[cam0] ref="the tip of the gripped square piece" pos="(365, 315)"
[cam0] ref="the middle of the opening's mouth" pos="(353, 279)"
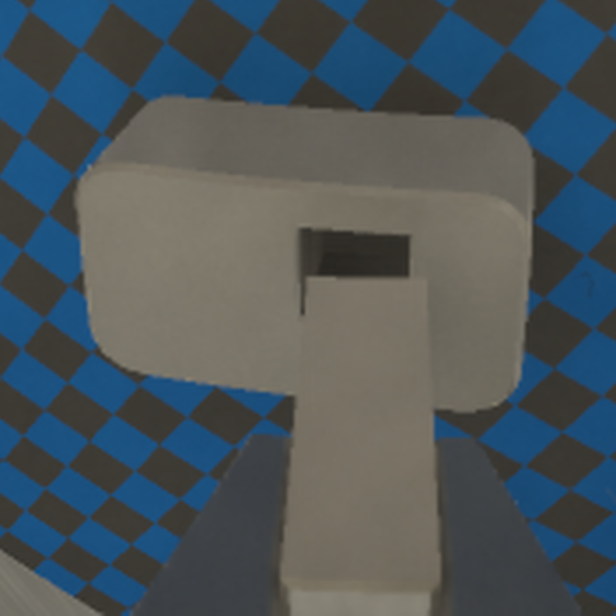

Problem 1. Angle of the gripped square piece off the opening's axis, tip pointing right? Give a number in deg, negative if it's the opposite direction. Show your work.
Tip at (365, 315)
30 mm back along its center line: (361, 542)
If it were straight, that would be at (308, 509)
The difference has a component of 61.1 px right
At about 12.2 px/mm, that's 61.1 / 12.2 = 5.0 mm
Its back end leans asin(5.0 / 30) = 10° that way, so its tip points left
Answer: -10
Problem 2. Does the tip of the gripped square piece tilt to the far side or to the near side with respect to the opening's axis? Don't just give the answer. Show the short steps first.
If it were straight, the gripped square piece would be seen about 36° from end-on
It's seen about 43° from end-on
Its back end leans 43 - 36 = 7° to the far side, so its tip points to the near side
Answer: Near side
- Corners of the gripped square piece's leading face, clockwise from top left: (314, 277), (418, 279), (414, 350), (315, 348)
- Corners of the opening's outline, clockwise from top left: (298, 228), (409, 237), (406, 327), (300, 317)
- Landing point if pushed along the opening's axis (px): (376, 277)
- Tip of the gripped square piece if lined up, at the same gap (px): (341, 317)
